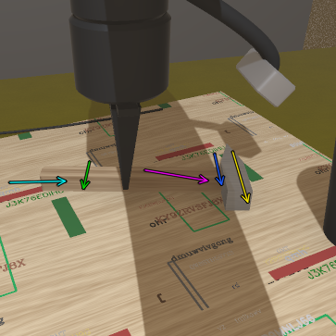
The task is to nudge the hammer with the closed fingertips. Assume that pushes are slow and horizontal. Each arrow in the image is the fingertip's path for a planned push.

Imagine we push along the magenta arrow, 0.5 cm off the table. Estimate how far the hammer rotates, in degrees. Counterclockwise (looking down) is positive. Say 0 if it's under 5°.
16
